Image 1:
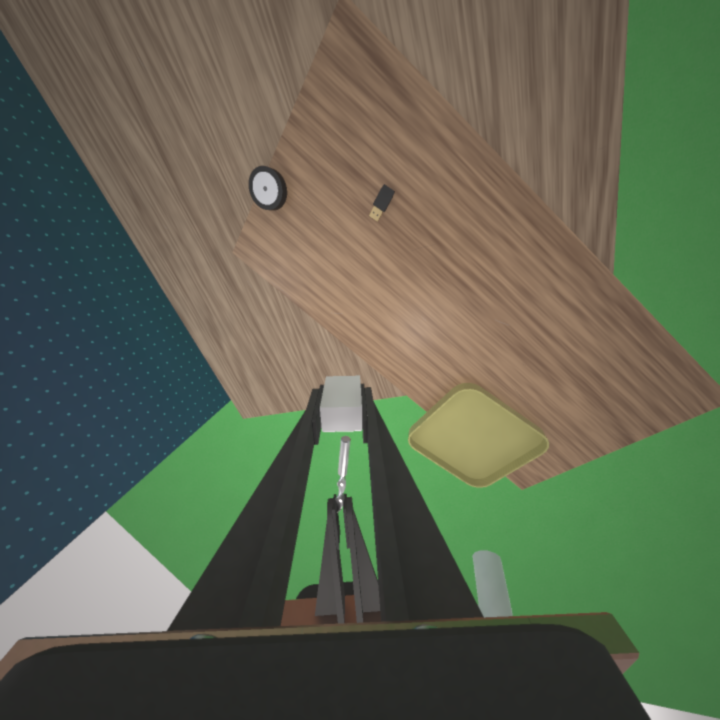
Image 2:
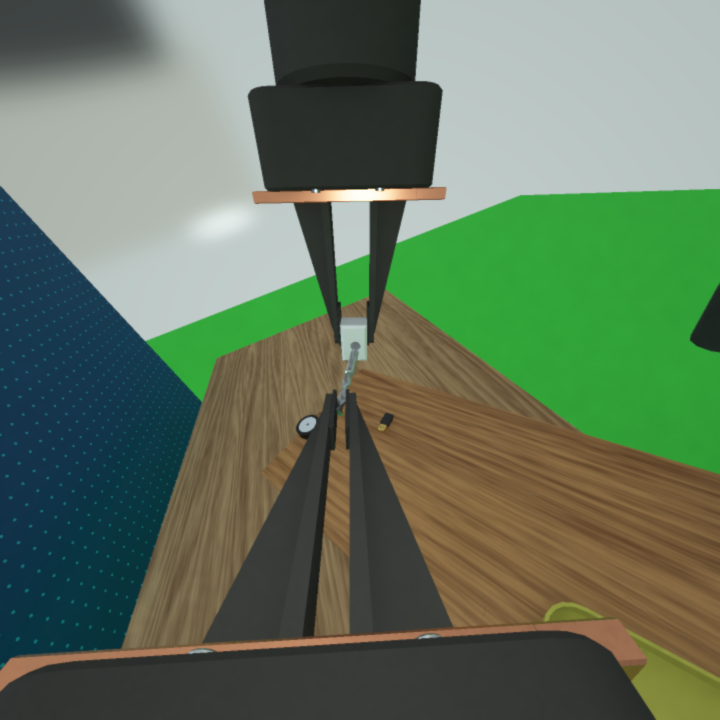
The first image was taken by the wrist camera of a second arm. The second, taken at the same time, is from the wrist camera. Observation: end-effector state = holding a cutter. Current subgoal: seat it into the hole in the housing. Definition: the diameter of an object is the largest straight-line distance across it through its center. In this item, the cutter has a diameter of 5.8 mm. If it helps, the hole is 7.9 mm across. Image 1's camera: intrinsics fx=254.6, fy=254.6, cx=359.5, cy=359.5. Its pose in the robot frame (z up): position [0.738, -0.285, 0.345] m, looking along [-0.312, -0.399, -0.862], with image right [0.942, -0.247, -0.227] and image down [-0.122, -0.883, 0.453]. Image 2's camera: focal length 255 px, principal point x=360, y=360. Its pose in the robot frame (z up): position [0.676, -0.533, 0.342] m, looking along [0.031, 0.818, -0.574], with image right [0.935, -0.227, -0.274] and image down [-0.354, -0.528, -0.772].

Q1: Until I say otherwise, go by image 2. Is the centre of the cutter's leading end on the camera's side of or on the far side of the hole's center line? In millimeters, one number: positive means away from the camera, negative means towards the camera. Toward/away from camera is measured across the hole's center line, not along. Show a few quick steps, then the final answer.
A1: Image 2: leading end at x=354, y=352, hole at x=355, y=346
Image 1: leading end at x=345, y=438, hole at x=344, y=413
Let g be the gap along the axis, d the offset away from image 2's camera, and s the offset to the right in image 2
s ≈ -0.1 mm
In image 2 it looks 4.2 mm out along the axis: 0.51 g + 0.86 d = 4.2
In image 1 it looks 13.9 mm out along the axis: 0.81 g - 0.59 d - 0.01 s = 13.9
Solving: g = 14.5 mm, d = -3.7 mm
Answer: -3.7
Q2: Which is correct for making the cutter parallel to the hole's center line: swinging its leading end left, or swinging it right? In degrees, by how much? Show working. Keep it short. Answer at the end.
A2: Leading end at x=354, y=352
50 mm back along its center line: x=342, y=399
If it were straight, that would be at x=352, y=400
The difference has a component of 9.9 px left
At about 1.81 px/mm, that's 9.9 / 1.81 = 5.5 mm
Its back end leans asin(5.5 / 50) = 6° that way, so its leading end points right
Answer: left, 6 degrees
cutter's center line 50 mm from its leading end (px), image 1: x=340, y=498
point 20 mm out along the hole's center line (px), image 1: x=346, y=441
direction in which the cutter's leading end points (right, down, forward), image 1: [0.10, -0.91, -0.41]
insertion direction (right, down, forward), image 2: [0.01, -0.56, 0.83]
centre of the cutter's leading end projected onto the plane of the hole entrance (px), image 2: x=355, y=341
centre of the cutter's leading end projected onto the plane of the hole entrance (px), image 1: x=345, y=417
